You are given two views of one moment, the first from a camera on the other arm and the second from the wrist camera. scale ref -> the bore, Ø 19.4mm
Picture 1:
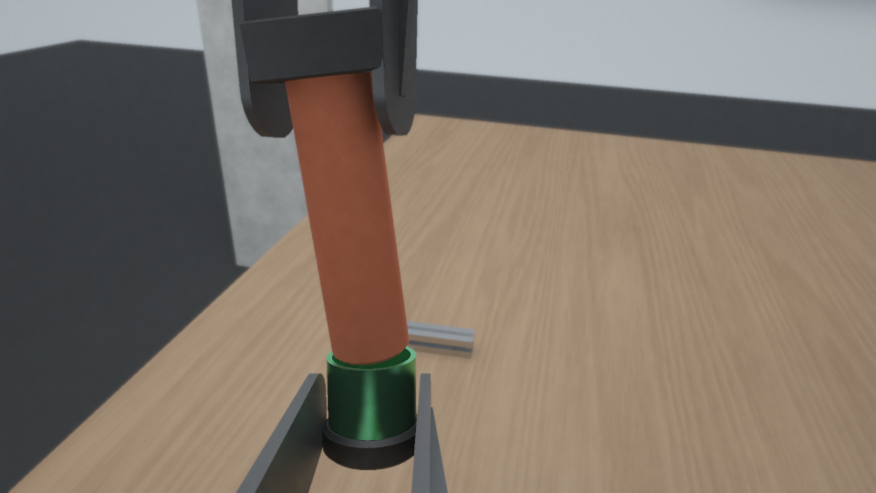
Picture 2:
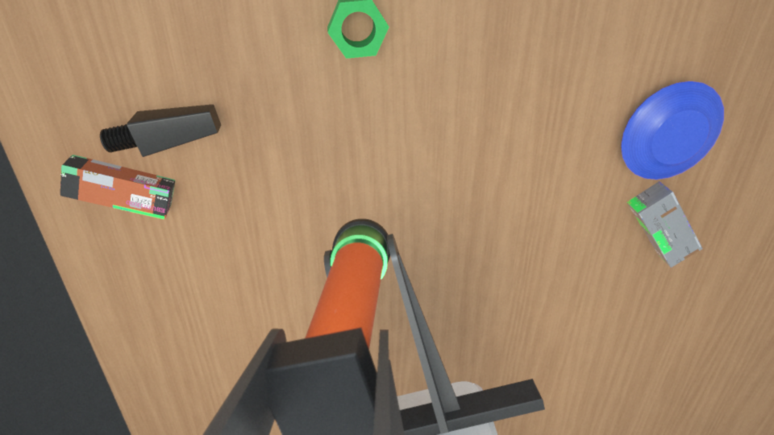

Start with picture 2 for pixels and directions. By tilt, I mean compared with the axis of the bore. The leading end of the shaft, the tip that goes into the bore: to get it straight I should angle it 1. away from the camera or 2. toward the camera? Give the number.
1
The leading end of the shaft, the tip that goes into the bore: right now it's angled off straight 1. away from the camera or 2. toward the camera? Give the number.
2
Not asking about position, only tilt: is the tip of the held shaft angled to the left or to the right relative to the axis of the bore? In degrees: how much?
right, 1.4 deg
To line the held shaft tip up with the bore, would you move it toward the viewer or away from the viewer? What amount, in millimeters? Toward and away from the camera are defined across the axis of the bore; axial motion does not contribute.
0.0 mm
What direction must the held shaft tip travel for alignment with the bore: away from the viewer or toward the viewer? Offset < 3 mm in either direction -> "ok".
ok
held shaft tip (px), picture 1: [371, 348]
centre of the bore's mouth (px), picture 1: [371, 355]
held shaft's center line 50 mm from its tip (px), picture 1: [340, 145]
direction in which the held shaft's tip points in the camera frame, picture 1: [0.11, 0.95, 0.28]
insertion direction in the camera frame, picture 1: [0.00, 0.99, 0.14]
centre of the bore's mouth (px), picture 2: [358, 262]
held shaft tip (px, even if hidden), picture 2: [358, 263]
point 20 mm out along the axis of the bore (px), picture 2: [355, 279]
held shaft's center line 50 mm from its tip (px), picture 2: [337, 342]
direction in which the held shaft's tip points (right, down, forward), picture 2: [0.07, -0.38, 0.92]
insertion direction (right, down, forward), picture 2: [0.01, -0.21, 0.98]
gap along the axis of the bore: 1.7 mm
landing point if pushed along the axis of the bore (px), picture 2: [358, 262]
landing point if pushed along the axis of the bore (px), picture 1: [371, 355]
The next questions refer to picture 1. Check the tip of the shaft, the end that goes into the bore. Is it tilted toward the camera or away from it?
Away from it
